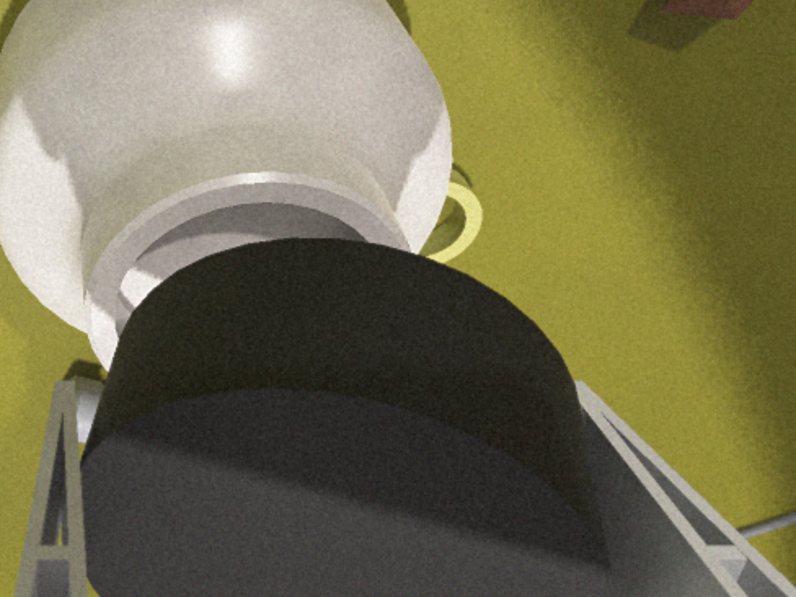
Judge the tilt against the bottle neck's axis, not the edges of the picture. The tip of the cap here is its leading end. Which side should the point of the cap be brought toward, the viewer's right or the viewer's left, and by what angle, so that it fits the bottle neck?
The viewer's left, 16°
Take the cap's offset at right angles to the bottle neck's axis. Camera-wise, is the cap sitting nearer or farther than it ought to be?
nearer
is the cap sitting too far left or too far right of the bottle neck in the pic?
too far right
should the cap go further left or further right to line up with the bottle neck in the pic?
further left
